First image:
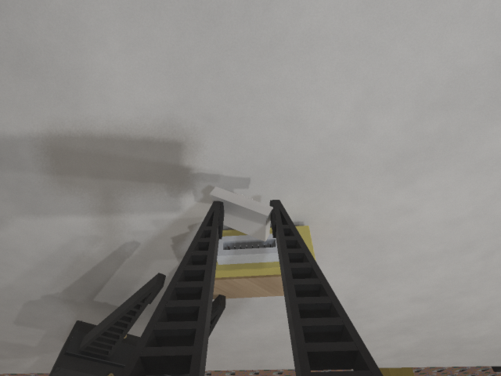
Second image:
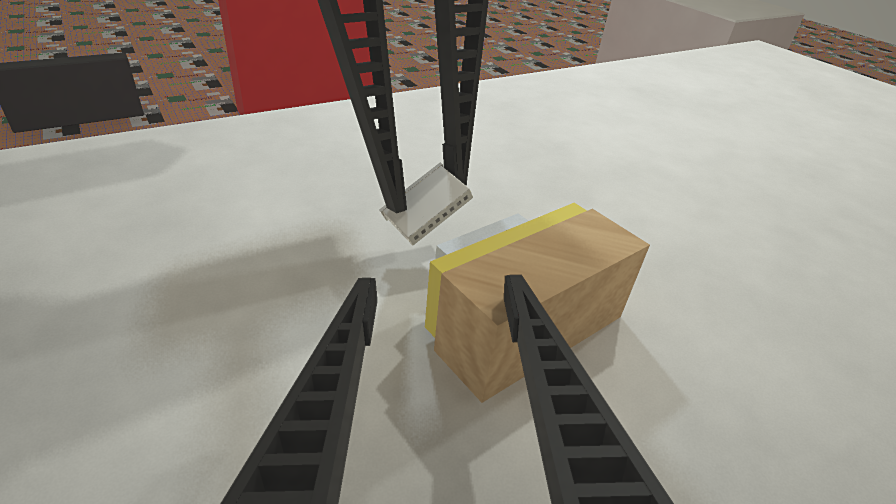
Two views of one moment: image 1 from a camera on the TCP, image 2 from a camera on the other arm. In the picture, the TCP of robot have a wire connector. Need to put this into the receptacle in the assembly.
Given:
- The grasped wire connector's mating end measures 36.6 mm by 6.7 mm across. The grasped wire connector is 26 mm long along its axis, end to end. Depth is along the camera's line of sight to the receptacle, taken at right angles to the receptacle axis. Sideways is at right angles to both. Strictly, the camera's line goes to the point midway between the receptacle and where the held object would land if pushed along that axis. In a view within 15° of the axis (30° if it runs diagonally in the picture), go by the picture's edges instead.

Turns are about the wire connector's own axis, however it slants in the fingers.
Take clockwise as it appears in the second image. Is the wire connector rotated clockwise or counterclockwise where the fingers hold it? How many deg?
Counterclockwise, 28 degrees
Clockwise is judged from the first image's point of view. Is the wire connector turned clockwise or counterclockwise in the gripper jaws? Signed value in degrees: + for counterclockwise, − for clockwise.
-28
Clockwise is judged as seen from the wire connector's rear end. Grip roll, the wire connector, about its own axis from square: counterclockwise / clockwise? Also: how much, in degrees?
Clockwise, 28 degrees
